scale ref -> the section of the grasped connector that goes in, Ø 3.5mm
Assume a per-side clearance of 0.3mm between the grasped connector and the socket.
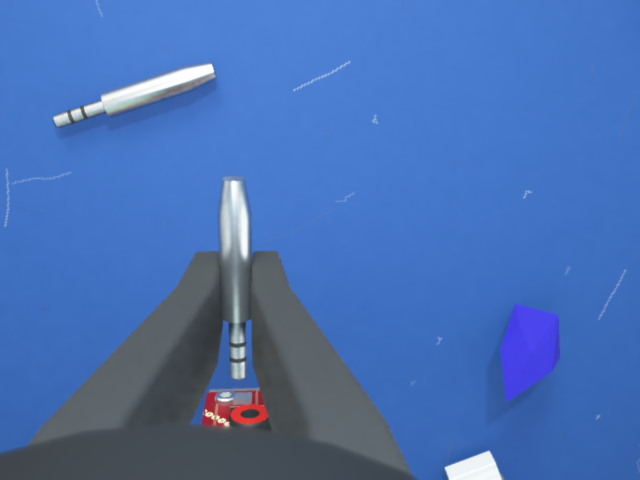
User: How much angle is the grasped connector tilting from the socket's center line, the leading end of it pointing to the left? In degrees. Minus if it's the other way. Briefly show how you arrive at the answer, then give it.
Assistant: Leading end at (238, 377)
30 mm back along its center line: (235, 241)
If it were straight, that would be at (231, 239)
The difference has a component of 3.1 px to the right
At about 5.11 px/mm, that's 3.1 / 5.11 = 0.6 mm
Its rear end leans asin(0.6 / 30) = 1° that way, so its leading end points to the left
Answer: +1

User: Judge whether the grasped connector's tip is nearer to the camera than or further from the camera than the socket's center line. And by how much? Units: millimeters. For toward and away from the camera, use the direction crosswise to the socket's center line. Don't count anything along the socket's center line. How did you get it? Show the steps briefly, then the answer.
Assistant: Leading end at (238, 377), socket at (249, 413)
Gap along the axis ≈ 7.6 mm
Pushed straight in, it lands at (239, 409)
Its miss has a component of 4.9 px further from the camera
Scale that way ≈ 2.37 px/mm
Offset = 4.9 / 2.37 = 2.1 mm
Answer: 2.1 mm further

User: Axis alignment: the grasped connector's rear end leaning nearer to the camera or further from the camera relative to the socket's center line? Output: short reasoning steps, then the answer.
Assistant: If it were straight, the grasped connector would be seen about 63° from end-on
It's seen about 61° from end-on
Its rear end leans 63 - 61 = 2° nearer to the camera, so its leading end points further from the camera
Answer: Nearer

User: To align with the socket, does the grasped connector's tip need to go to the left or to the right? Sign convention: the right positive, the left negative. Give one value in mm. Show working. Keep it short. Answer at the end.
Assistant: Leading end at (238, 377), socket at (249, 413)
Gap along the axis ≈ 7.6 mm
Pushed straight in, it lands at (239, 409)
Its miss has a component of 9.8 px to the left
Scale that way ≈ 4.78 px/mm
Offset = 9.8 / 4.78 = 2.1 mm
Answer: +2.1

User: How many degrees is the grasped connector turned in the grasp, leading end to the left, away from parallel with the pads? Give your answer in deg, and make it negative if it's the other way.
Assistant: 0
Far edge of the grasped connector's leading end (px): (238, 374)
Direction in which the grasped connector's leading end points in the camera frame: [-0.01, 0.94, 0.33]
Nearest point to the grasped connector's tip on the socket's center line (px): (248, 381)
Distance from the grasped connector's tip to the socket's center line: 2.9 mm
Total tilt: 3 degrees
